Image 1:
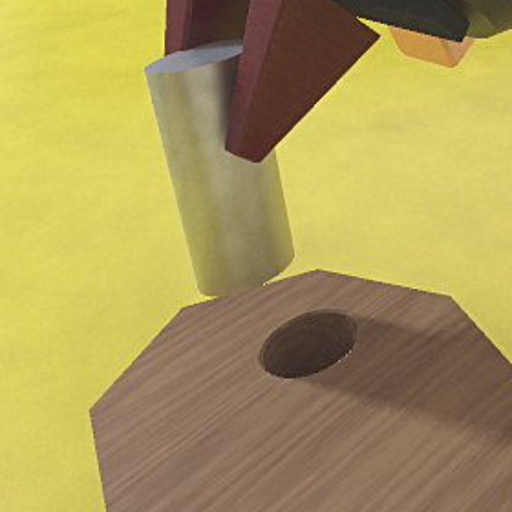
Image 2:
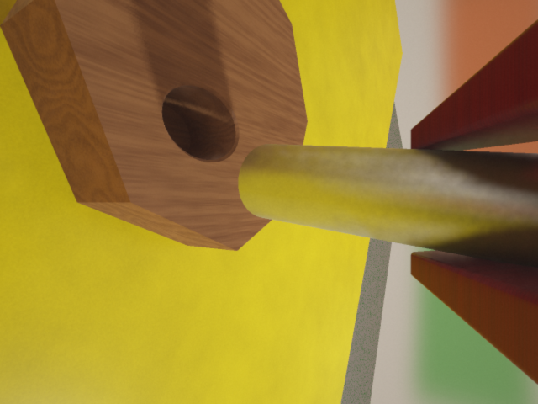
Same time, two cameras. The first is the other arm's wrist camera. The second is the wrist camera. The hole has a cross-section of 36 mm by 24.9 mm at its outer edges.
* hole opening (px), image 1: [311, 341]
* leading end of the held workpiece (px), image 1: [247, 269]
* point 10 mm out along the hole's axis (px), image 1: [308, 317]
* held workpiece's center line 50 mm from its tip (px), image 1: [216, 124]
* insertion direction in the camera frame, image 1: [0.05, 0.88, 0.47]
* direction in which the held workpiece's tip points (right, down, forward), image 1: [0.14, 0.91, 0.38]
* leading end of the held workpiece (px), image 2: [271, 181]
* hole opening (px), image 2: [206, 123]
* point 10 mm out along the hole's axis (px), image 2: [228, 119]
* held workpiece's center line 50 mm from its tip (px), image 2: [443, 200]
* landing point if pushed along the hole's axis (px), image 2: [218, 183]
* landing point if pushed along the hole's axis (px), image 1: [254, 324]
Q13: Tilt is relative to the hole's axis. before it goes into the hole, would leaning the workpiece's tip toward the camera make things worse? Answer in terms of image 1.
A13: yes
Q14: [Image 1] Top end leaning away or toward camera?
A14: away
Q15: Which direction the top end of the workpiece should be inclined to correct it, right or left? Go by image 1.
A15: It should be inclined to the right.
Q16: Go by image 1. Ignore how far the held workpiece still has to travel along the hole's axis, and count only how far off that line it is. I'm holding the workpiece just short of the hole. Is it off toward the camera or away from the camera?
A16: It's off away from the camera.
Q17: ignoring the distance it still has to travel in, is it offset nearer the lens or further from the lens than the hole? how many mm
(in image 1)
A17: further from the lens, 12 mm
